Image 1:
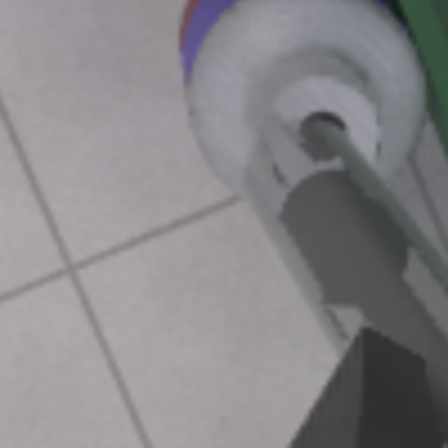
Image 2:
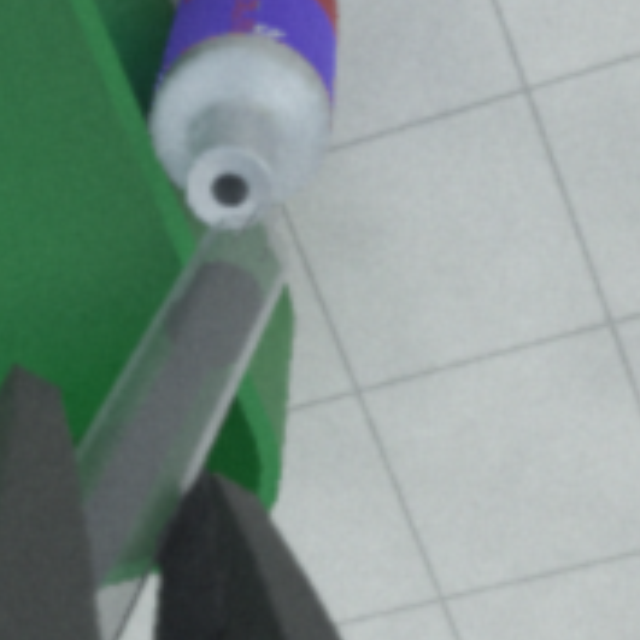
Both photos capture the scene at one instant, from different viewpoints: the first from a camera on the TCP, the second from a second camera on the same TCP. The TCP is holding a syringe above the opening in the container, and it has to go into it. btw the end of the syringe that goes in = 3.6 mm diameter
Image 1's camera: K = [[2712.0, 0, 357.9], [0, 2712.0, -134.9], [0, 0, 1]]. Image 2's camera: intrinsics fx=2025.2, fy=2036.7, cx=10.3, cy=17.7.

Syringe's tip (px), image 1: (272,130)
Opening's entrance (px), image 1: (322,136)
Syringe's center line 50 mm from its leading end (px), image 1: (418,347)
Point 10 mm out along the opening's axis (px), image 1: (332,159)
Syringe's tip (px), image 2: (267,213)
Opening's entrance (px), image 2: (229,190)
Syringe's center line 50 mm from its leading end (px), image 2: (160,418)
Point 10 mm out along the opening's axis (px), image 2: (222,231)
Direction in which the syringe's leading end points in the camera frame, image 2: [0.30, -0.25, 0.92]
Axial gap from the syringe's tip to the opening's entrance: 3.0 mm
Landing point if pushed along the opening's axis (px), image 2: (269,201)
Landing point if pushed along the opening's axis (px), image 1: (270,124)
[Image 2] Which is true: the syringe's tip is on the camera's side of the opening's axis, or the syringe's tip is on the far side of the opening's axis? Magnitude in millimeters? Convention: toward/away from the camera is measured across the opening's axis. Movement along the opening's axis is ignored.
Far side, 0.6 mm
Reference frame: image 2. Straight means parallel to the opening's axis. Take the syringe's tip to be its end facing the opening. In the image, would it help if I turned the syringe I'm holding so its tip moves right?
No
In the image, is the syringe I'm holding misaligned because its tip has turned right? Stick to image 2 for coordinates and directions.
Yes
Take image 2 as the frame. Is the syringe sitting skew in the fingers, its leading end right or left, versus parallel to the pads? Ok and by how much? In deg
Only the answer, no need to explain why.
Right, 12 deg
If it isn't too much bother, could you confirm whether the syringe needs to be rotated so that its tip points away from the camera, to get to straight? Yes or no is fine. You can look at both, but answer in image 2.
No
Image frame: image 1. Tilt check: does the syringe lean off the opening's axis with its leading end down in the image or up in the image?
Up
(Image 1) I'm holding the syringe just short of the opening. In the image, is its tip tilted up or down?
Up
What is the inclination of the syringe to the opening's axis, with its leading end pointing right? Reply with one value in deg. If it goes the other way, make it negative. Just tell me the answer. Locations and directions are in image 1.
-7
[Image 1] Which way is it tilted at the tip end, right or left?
left
